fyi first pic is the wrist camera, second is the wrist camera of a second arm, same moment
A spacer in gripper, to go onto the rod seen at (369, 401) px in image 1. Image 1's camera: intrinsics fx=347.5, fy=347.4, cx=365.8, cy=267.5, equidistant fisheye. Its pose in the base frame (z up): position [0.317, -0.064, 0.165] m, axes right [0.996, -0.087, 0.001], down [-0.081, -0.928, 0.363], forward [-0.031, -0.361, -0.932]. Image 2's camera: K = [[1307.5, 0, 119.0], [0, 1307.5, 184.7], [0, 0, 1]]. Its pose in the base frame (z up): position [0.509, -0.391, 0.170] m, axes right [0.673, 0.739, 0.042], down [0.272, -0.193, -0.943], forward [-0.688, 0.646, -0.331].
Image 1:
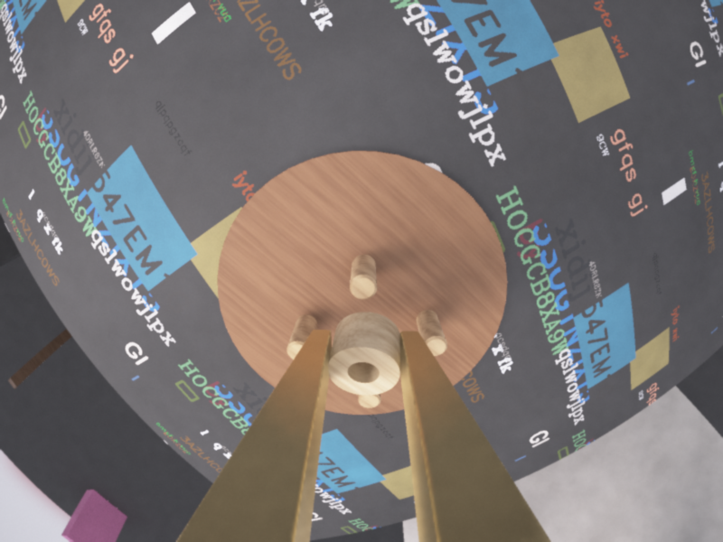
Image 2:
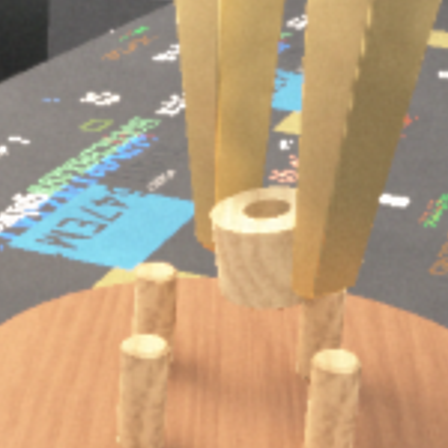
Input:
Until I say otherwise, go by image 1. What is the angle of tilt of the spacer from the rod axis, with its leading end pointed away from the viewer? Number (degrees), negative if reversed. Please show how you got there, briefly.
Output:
Leading end at [367, 336]
20 mm back along its center line: [363, 370]
If it were straight, that would be at [367, 364]
The difference has a component of 6.8 px away from the viewer
At about 2.0 px/mm, that's 6.8 / 2.0 = 3.4 mm
Its back end leans asin(3.4 / 20) = 10° that way, so its leading end points toward the viewer
Answer: -10
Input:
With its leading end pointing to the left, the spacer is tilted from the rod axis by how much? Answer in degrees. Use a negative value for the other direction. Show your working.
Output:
Leading end at [367, 336]
20 mm back along its center line: [363, 370]
If it were straight, that would be at [367, 364]
The difference has a component of 4.2 px to the left
At about 2.56 px/mm, that's 4.2 / 2.56 = 1.6 mm
Its back end leans asin(1.6 / 20) = 5° that way, so its leading end points to the right
Answer: -5
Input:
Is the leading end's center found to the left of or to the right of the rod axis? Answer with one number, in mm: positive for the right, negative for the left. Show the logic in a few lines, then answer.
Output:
Leading end at [367, 336], rod at [369, 401]
Gap along the axis ≈ 5.0 mm
Pushed straight on, it lands at [367, 331]
Its miss has a component of 1.3 px to the left
Scale that way ≈ 2.08 px/mm
Offset = 1.3 / 2.08 = 0.6 mm
Answer: -0.6
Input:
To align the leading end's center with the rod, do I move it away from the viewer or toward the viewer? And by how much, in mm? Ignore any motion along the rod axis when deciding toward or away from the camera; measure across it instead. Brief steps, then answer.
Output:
Image 1: leading end at [367, 336], rod at [369, 401]
Image 2: leading end at [275, 283], rod at [145, 342]
Let g be the gap along the axis, d the offset away from image 1's camera, and s the offset to the right in image 1
s ≈ -0.6 mm
In image 1 it looks -28.3 mm out along the axis: 0.69 g + 0.73 d = -28.3
In image 2 it looks 17.1 mm out along the axis: 0.9 g - 0.29 d - 0.33 s = 17.1
Solving: g = 4.8 mm, d = -43.3 mm
Answer: Away, 43.3 mm
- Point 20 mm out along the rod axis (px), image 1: [369, 429]
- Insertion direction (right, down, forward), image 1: [0.00, -0.36, 0.93]
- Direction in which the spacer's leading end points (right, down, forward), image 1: [0.08, -0.51, 0.85]
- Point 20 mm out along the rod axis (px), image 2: [150, 266]
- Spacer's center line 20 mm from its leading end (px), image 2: [267, 213]
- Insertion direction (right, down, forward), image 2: [-0.04, 0.94, 0.33]
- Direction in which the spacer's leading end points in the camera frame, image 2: [0.14, 0.92, 0.36]
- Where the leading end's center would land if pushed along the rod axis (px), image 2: [273, 301]
